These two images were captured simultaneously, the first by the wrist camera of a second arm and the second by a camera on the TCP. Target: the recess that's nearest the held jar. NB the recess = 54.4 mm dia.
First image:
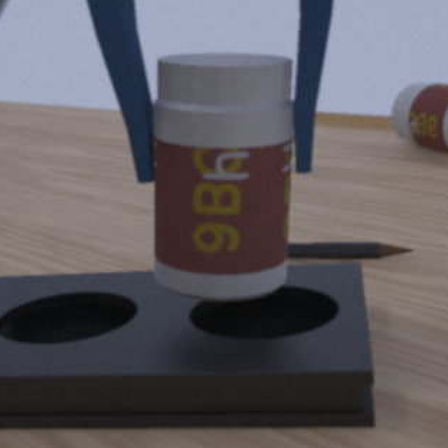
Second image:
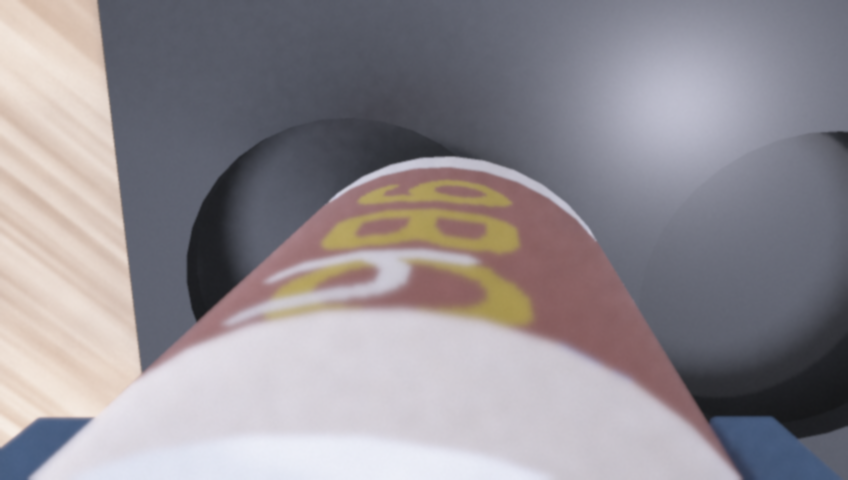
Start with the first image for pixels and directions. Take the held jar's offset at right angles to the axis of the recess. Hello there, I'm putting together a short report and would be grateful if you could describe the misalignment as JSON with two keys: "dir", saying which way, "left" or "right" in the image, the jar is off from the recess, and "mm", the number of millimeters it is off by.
{"dir": "left", "mm": 15}
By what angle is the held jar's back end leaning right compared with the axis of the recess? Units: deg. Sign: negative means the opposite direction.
5
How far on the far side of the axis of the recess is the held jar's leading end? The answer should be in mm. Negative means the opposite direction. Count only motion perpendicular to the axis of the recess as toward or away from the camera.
1
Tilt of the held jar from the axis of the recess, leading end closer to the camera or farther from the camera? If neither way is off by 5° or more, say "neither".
neither
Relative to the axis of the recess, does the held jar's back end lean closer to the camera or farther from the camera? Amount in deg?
1° closer
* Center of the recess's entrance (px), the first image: (263, 310)
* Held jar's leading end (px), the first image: (220, 279)
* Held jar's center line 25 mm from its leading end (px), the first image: (221, 212)
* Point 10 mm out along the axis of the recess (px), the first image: (261, 284)
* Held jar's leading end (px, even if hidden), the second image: (446, 318)
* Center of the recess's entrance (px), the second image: (353, 286)
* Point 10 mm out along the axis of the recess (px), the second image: (345, 310)
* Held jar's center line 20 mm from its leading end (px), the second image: (436, 390)
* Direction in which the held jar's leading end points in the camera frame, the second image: [0.10, -0.28, 0.95]
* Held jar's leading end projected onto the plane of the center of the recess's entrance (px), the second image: (444, 286)
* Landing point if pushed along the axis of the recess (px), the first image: (222, 311)
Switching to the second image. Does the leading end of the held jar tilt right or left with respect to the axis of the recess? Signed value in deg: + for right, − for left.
5
